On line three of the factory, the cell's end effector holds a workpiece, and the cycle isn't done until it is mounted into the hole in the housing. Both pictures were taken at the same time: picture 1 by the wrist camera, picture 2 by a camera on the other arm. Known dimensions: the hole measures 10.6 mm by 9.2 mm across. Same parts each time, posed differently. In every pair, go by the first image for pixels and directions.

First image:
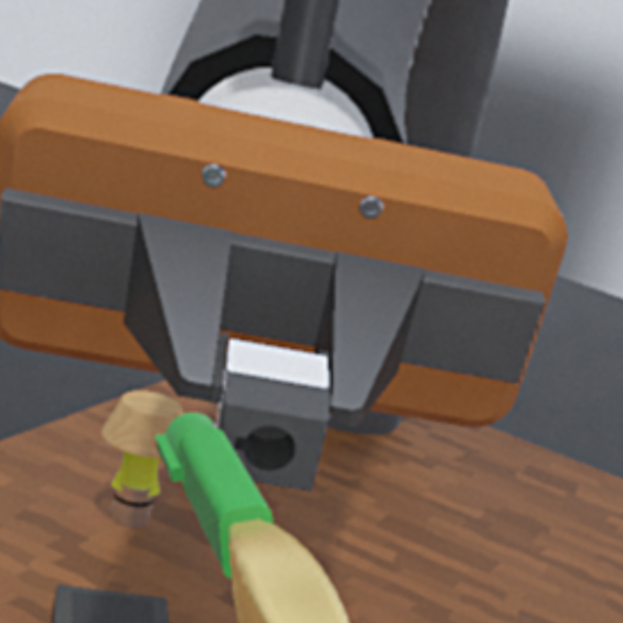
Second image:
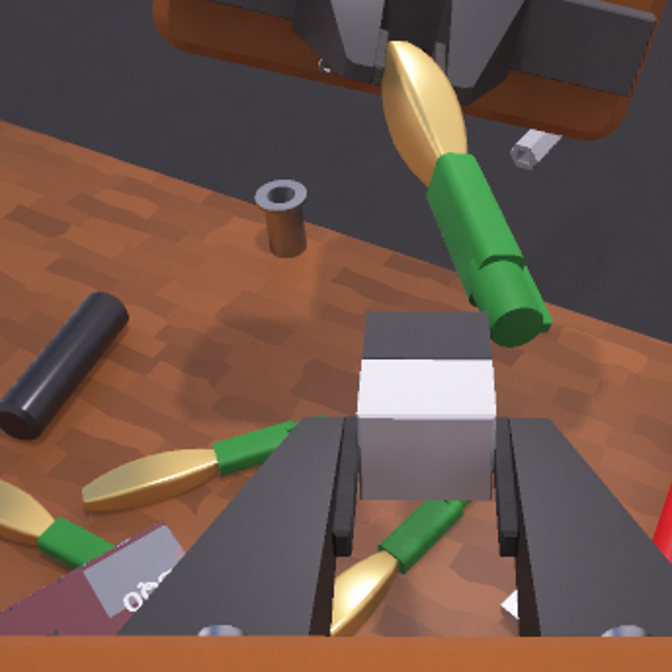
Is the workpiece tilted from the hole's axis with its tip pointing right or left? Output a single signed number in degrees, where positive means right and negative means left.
-15
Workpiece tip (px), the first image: (190, 436)
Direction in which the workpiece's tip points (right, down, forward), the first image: [-0.32, -0.41, 0.85]

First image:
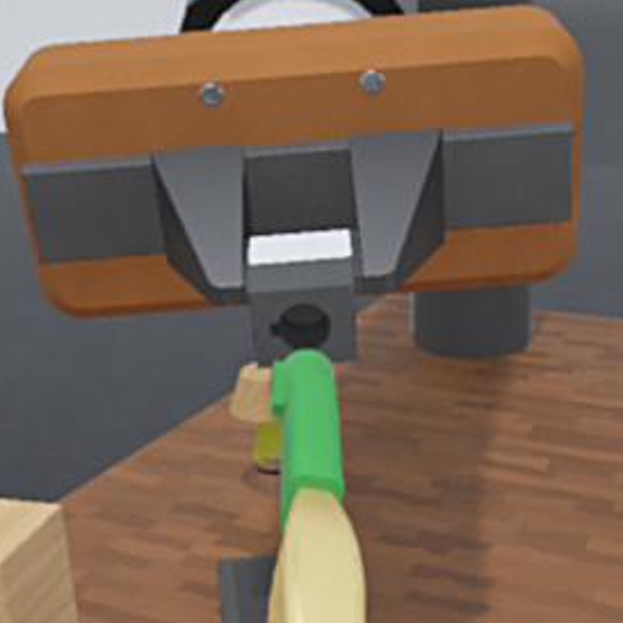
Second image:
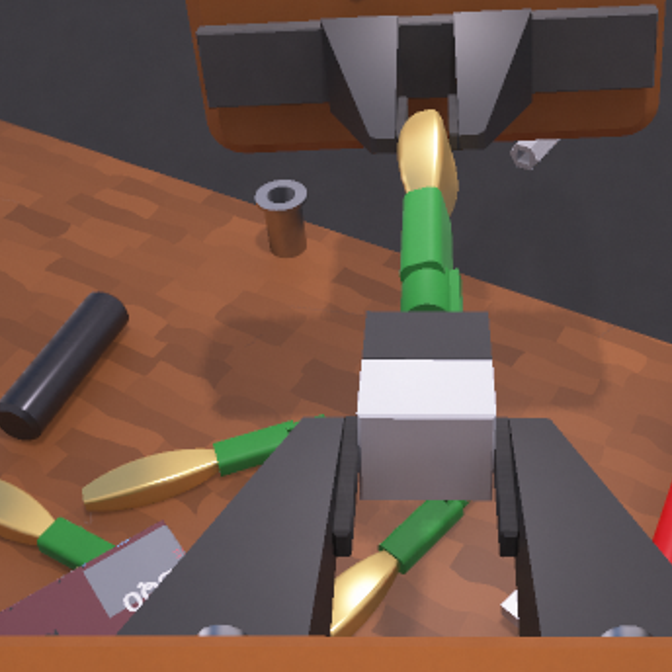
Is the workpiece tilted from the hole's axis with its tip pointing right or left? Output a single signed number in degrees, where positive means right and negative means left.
0
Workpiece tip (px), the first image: (307, 372)
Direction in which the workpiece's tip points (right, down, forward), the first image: [-0.04, -0.56, 0.83]

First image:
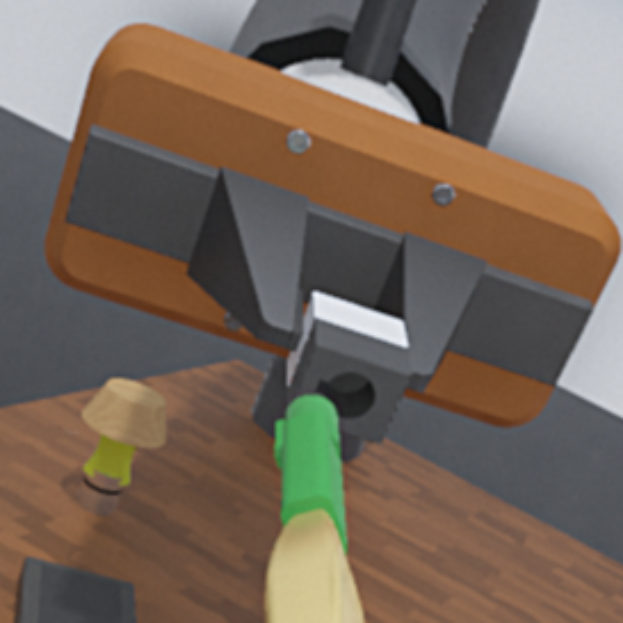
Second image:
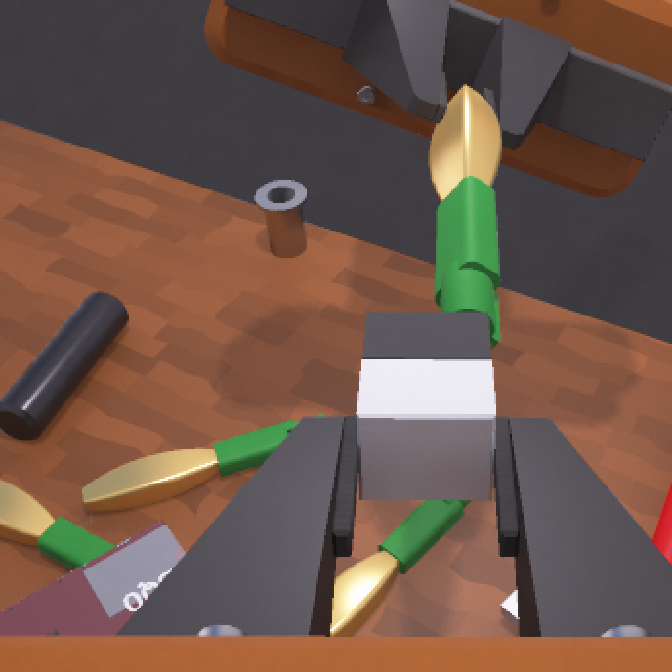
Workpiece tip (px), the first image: (311, 418)
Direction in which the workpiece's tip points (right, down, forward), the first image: [-0.04, -0.46, 0.89]
